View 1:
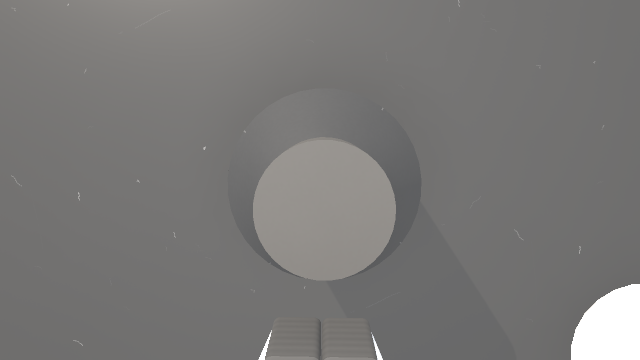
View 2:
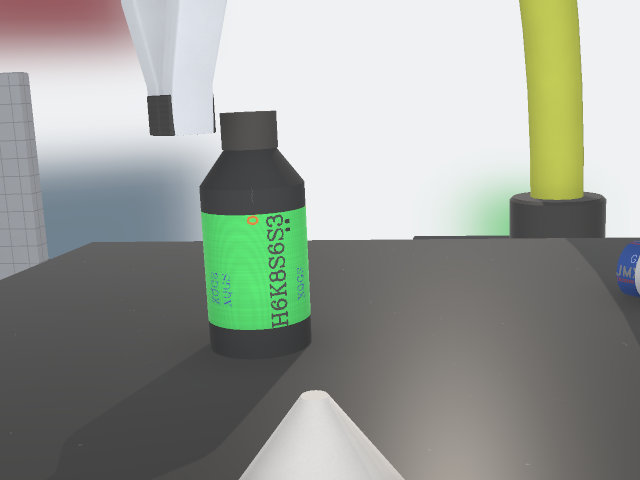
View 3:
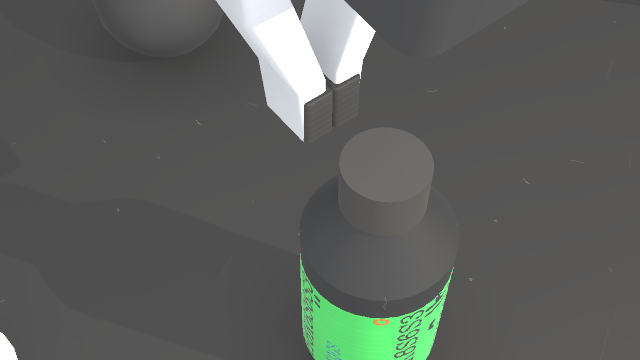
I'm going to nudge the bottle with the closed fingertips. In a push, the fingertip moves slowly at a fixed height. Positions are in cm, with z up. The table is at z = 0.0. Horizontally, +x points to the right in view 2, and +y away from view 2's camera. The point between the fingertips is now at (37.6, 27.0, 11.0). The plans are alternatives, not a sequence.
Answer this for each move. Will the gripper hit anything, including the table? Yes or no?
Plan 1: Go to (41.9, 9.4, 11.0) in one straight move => No
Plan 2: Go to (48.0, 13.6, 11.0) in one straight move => No
